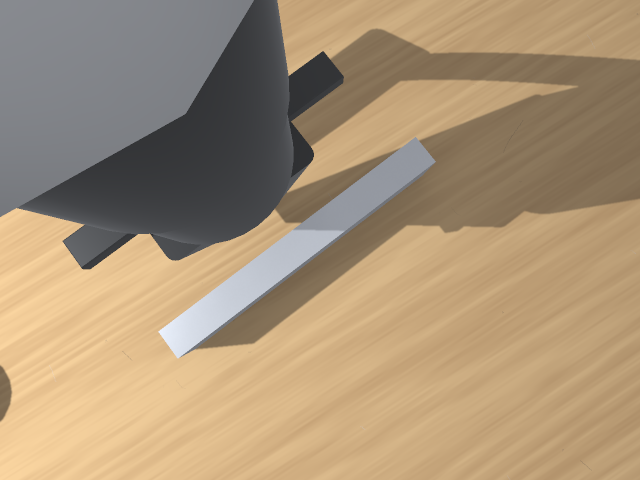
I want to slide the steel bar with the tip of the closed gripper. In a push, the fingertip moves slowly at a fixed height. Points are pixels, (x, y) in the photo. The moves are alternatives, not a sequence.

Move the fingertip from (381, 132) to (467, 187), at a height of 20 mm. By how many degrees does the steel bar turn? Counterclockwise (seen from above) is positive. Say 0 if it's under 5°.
-18

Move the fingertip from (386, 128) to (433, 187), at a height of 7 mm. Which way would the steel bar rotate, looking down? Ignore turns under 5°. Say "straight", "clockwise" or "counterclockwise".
clockwise

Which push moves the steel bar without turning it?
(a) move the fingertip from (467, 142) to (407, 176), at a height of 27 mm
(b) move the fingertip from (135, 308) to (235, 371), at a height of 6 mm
(a)
